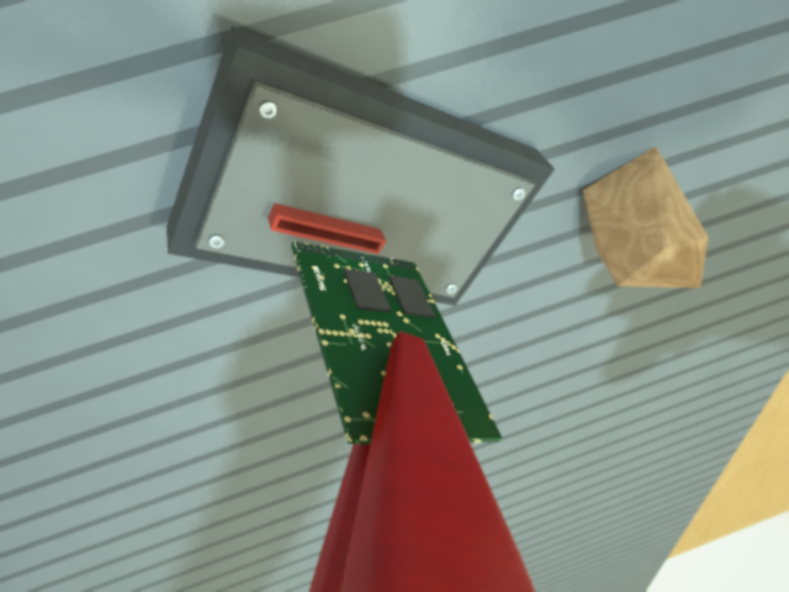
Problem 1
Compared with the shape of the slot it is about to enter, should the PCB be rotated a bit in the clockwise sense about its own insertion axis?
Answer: Yes
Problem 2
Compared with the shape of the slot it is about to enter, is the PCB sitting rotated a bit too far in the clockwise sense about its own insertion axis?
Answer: No
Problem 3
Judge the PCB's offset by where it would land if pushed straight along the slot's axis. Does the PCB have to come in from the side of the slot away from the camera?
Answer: No
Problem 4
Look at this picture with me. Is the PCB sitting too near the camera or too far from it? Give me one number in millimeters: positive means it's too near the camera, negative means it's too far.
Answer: +25.3 mm
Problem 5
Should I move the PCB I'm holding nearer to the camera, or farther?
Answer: I should move it farther.
